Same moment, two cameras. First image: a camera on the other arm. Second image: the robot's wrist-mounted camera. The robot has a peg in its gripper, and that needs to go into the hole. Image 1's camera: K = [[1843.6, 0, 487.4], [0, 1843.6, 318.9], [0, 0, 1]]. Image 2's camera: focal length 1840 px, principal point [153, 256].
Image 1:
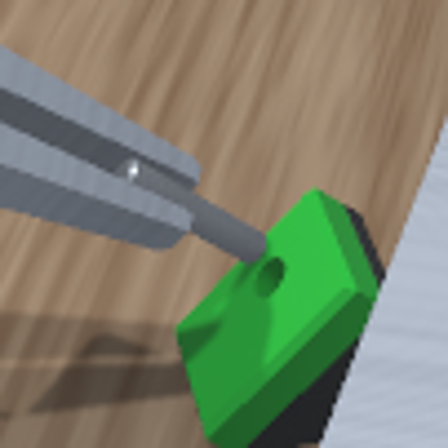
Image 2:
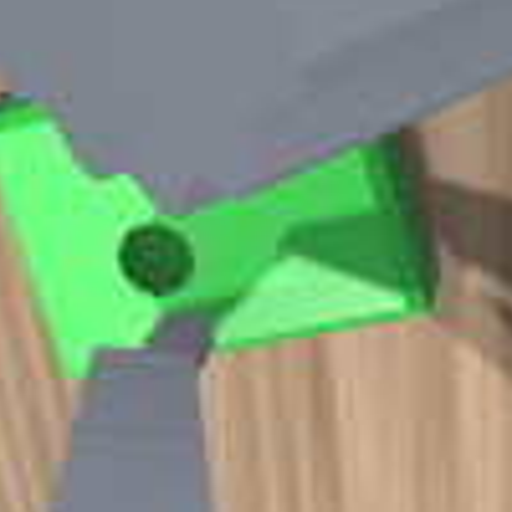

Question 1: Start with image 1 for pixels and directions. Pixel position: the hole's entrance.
[269, 278]
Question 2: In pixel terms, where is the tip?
[256, 249]
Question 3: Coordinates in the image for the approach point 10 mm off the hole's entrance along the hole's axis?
[224, 252]
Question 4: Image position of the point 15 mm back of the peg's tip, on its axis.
[188, 210]
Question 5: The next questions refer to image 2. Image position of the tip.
[185, 335]
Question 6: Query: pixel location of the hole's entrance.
[155, 259]
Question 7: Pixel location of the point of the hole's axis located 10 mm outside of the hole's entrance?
[125, 303]
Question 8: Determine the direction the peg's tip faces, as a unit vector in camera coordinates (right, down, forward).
[0.26, -0.38, 0.89]
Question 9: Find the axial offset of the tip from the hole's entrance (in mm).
0 mm
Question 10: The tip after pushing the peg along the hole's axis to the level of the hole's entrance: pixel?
[185, 335]
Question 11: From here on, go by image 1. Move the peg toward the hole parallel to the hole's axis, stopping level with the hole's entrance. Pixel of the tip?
[257, 250]
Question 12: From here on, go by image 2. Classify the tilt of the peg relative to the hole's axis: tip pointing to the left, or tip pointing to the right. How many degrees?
Hard to tell from this view: probably between 16.0 degrees left and 16.0 degrees right. A closer look or another angle would help.
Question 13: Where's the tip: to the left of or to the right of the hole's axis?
Right
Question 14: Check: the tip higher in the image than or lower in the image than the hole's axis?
Lower
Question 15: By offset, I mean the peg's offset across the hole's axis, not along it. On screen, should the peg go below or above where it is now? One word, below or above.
above
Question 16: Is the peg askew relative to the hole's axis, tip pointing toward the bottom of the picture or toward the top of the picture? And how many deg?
Can't tell exactly from this view: probably between 6.0 degrees up and 28.0 degrees down. A closer look or another angle would help.
